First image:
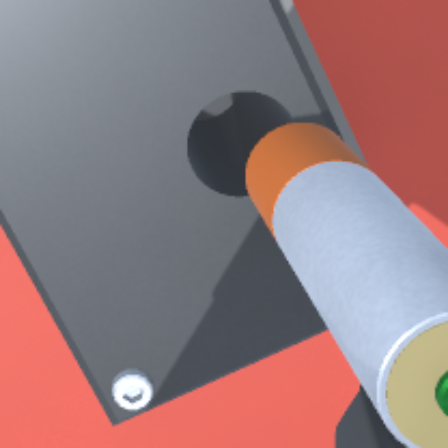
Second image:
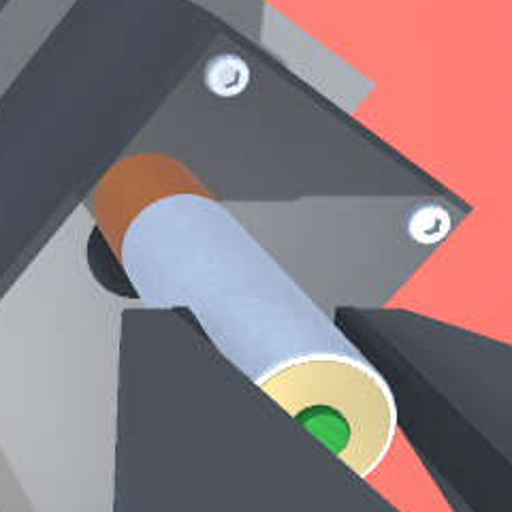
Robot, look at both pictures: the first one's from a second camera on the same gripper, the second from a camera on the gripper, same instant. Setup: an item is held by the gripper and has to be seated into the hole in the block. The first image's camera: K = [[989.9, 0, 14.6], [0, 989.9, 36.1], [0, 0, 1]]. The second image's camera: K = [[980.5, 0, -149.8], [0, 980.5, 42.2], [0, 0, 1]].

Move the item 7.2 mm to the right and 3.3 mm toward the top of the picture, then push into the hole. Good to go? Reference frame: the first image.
No. That move goes the wrong way. Shift the item 7.2 mm to the left and 3.3 mm toward the top of the picture. Then guide it straight in.
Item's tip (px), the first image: [298, 172]
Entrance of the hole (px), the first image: [242, 144]
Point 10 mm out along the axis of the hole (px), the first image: [260, 171]
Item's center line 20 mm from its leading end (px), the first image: [347, 236]
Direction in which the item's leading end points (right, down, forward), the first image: [0.00, -0.23, 0.97]
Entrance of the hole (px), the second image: [140, 249]
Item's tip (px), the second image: [145, 201]
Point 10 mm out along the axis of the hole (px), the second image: [162, 283]
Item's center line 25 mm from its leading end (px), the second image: [211, 289]
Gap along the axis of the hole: 1.8 mm
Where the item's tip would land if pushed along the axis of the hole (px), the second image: [141, 196]
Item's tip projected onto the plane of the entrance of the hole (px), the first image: [294, 167]
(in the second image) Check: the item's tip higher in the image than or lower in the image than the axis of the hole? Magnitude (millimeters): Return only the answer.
7.9 mm higher
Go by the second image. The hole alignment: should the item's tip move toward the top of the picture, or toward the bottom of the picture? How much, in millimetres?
7.9 mm down
